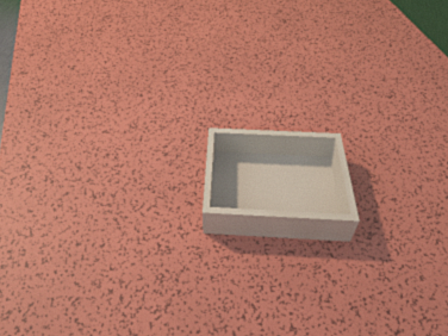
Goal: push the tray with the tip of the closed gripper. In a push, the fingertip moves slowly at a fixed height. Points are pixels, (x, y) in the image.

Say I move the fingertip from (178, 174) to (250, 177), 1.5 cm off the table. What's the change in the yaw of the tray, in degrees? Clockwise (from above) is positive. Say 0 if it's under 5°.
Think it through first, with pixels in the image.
In the image, it goes mostly right.
The center of mass is at (274, 184). Projected to the push's height, it's at (275, 178).
The push's line passes through the center of mass.
Pushing right, through the center of mass, slides it with almost no turn.
Answer: 0
